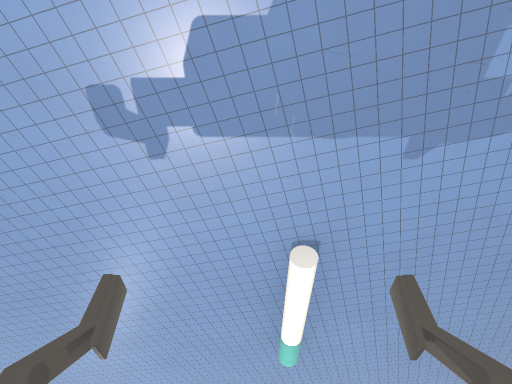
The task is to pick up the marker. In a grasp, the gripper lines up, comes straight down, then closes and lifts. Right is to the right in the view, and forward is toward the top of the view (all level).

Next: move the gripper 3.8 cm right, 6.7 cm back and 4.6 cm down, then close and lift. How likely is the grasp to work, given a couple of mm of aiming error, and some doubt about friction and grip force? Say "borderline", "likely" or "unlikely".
borderline
